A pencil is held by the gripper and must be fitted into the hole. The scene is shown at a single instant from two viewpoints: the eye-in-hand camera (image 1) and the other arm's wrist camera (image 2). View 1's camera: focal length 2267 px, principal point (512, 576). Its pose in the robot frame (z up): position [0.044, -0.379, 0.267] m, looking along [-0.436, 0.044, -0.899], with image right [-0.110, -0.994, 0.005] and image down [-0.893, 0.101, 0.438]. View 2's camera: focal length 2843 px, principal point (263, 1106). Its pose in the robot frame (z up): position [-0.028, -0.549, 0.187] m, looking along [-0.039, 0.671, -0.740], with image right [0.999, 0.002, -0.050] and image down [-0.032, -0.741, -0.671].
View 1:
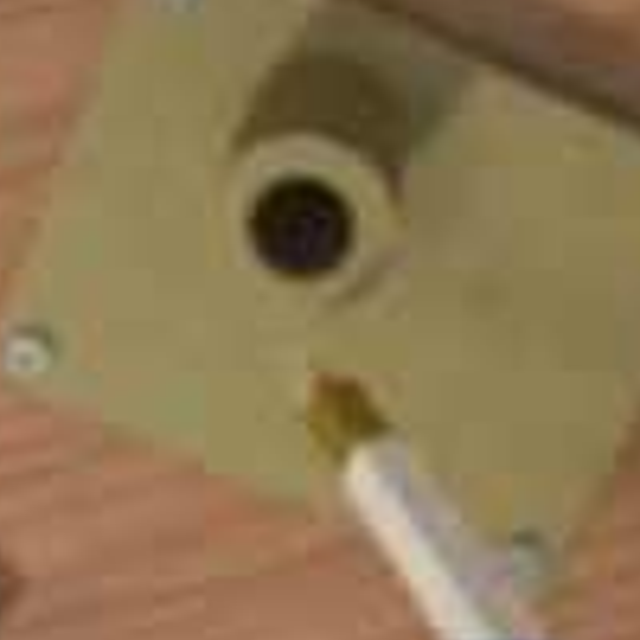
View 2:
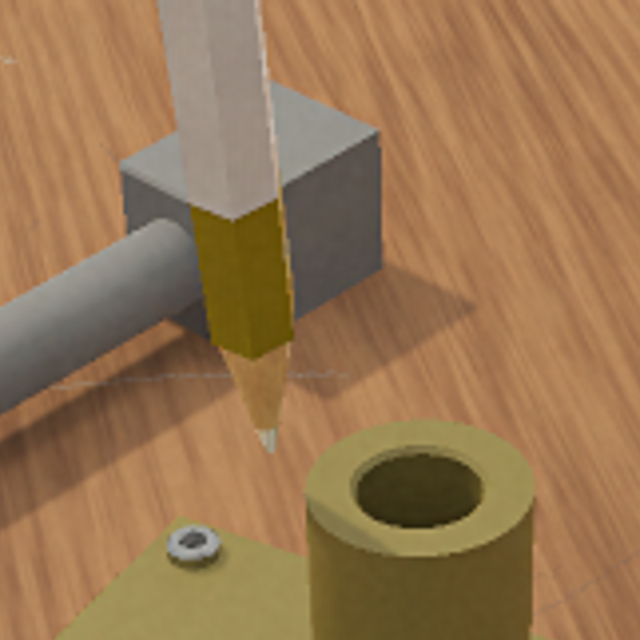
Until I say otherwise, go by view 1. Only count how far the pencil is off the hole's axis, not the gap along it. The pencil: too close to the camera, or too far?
Too far
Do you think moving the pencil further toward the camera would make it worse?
No
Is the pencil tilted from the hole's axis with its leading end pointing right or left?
left
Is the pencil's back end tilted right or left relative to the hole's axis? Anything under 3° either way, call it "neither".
right
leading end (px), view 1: (299, 354)
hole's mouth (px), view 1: (302, 228)
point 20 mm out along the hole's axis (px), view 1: (285, 293)
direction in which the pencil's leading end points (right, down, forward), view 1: [-0.31, -0.42, 0.85]
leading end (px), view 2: (270, 450)
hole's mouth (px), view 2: (419, 486)
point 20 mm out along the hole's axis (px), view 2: (417, 273)
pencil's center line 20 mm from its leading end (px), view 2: (248, 289)
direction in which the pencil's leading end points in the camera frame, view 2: [0.09, 0.41, 0.91]
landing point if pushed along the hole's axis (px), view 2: (272, 478)
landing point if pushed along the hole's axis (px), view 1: (301, 344)
